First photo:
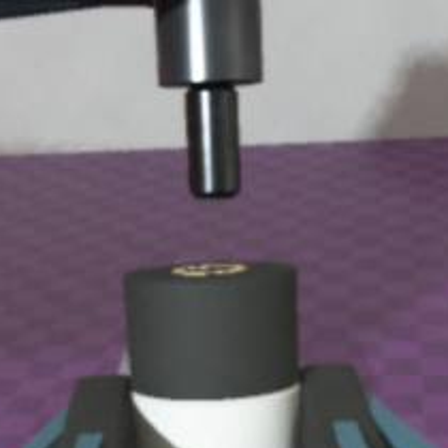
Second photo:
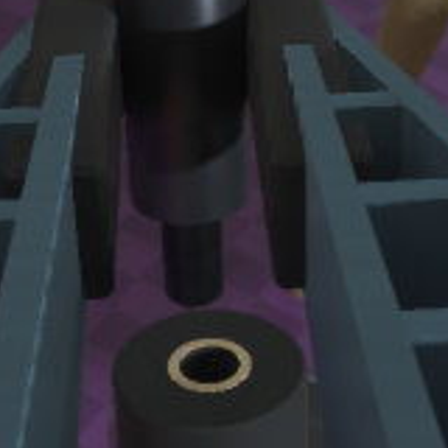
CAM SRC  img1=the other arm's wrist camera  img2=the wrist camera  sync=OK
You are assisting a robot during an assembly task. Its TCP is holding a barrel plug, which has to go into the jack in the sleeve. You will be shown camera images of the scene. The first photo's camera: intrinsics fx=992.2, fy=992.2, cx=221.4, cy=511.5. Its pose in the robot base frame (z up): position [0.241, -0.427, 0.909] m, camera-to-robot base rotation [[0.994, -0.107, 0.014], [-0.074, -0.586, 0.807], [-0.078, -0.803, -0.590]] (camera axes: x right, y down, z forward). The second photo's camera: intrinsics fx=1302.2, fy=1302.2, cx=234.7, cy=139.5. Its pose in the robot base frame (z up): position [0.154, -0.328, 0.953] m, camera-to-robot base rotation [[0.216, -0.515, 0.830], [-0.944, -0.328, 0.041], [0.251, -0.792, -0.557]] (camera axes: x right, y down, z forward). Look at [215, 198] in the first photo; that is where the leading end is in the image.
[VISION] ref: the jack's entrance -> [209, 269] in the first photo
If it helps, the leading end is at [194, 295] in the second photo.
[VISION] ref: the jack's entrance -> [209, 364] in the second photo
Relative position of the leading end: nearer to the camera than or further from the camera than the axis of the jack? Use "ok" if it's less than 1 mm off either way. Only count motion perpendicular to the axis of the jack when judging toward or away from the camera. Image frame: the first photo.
further

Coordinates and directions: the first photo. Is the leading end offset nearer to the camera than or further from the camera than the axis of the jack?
further

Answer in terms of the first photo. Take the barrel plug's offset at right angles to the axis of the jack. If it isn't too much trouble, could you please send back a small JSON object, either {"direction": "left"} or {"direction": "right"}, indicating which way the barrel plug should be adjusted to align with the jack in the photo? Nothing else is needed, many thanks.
{"direction": "left"}

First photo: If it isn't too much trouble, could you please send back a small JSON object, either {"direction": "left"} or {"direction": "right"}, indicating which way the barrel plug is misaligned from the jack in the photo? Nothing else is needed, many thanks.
{"direction": "right"}

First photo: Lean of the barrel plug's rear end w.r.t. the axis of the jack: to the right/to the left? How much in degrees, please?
right, 0.4°
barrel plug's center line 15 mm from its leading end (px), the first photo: [209, 40]
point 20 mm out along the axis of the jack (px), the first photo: [199, 61]
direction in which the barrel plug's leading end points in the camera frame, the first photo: [0.04, 0.94, 0.33]
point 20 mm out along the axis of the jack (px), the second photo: [201, 181]
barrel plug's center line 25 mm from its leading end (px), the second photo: [183, 48]
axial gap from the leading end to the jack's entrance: 7.0 mm
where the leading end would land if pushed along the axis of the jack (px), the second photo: [197, 356]
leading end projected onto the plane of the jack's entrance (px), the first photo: [218, 267]
